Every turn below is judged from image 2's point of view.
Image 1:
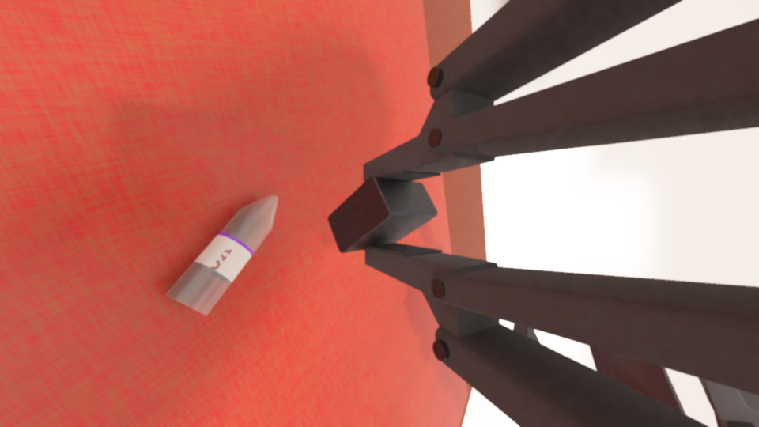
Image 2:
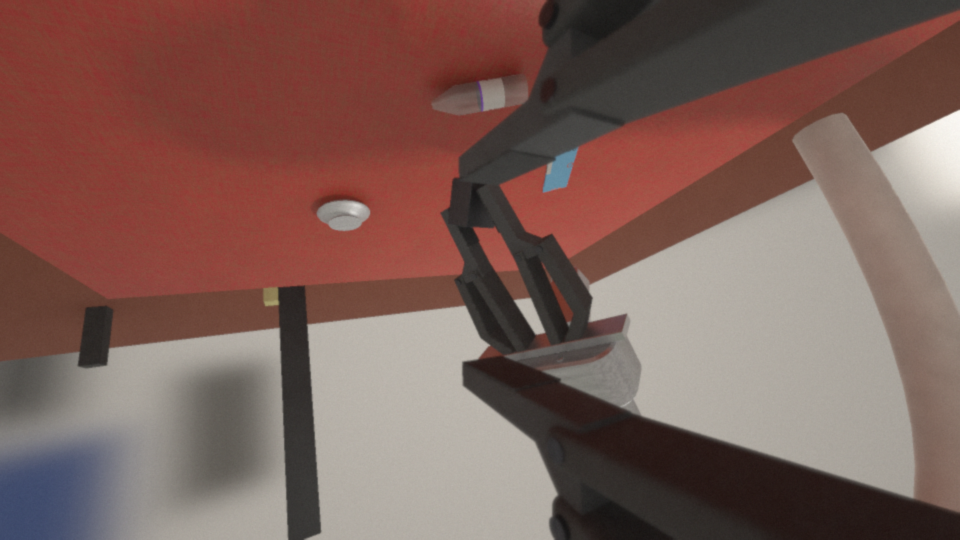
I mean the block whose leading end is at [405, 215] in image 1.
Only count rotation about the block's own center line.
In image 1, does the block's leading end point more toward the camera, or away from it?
away
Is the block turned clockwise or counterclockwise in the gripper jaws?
clockwise
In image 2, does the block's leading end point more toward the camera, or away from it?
toward
